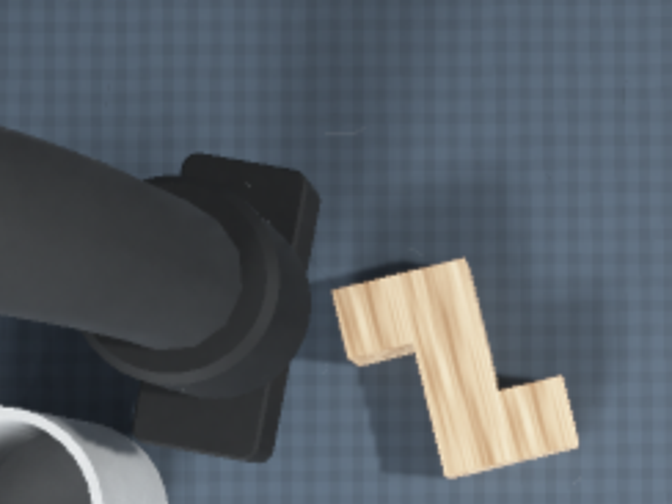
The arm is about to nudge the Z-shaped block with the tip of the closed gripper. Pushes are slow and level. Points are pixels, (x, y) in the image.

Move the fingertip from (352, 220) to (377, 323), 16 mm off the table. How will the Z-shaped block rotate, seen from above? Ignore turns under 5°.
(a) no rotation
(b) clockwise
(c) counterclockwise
c
